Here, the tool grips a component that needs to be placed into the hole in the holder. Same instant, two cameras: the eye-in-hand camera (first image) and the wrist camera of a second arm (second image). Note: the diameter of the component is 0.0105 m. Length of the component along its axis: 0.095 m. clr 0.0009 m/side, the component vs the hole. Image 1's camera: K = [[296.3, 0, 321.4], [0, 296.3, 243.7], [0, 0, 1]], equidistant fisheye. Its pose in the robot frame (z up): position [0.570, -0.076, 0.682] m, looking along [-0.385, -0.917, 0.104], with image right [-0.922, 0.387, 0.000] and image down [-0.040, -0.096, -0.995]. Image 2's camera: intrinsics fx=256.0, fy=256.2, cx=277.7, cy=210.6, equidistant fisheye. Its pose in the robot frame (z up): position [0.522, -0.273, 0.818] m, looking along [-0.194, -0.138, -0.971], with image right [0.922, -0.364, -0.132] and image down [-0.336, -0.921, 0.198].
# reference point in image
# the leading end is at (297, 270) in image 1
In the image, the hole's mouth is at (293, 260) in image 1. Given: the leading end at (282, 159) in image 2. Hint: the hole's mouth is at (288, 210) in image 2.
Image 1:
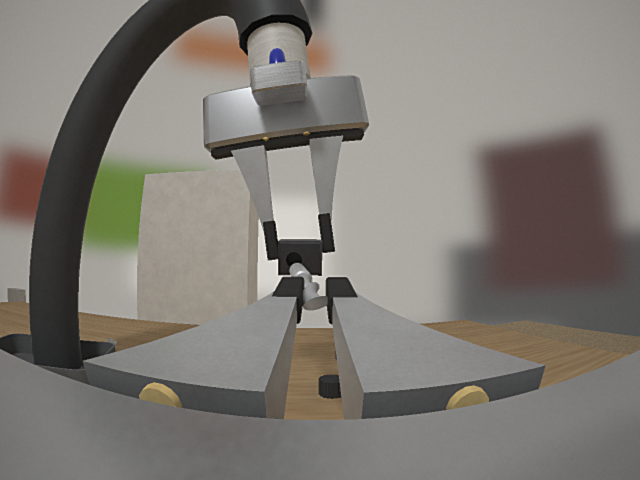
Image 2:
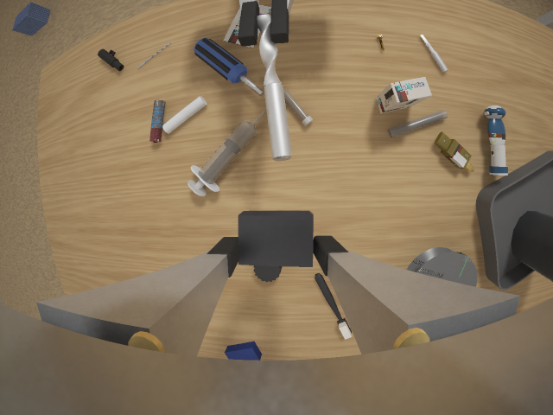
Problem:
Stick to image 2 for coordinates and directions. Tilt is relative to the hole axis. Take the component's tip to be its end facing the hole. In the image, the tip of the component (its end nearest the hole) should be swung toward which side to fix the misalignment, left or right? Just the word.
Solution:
left
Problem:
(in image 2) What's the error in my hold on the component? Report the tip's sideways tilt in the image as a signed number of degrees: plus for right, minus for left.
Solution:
7°
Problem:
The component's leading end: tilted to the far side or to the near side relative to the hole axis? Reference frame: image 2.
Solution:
far side
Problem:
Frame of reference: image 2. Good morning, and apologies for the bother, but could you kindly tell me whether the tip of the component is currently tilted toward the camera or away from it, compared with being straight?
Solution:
Away
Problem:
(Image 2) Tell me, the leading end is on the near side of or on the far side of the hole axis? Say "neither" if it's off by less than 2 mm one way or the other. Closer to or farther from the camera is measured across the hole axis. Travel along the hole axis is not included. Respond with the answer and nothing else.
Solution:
far side
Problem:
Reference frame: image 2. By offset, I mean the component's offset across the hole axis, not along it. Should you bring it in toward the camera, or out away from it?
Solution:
In toward the camera
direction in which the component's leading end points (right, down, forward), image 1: [-0.16, -0.04, 0.99]
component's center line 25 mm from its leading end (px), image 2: (276, 114)
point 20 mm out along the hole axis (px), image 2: (288, 170)
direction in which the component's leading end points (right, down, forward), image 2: [0.12, 0.99, 0.04]
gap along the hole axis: 26 mm
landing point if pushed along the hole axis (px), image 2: (282, 210)
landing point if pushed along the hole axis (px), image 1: (298, 264)
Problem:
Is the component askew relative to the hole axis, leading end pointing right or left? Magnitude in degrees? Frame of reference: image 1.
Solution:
7° left
